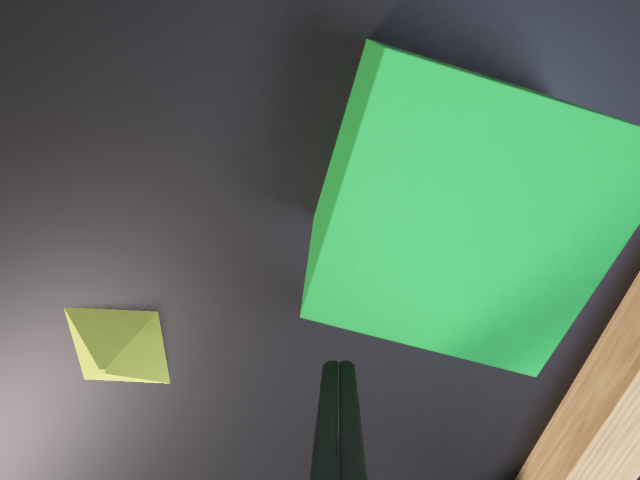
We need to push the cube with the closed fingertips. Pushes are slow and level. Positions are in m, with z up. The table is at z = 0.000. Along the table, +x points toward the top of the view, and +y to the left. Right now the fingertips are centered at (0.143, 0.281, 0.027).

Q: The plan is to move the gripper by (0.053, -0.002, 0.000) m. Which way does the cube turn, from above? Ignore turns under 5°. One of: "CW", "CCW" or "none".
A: CW

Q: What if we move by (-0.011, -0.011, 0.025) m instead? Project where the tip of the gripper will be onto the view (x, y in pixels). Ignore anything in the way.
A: (375, 455)

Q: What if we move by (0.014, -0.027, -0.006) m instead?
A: (419, 324)

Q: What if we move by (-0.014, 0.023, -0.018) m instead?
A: (280, 358)

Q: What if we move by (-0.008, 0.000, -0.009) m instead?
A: (338, 365)
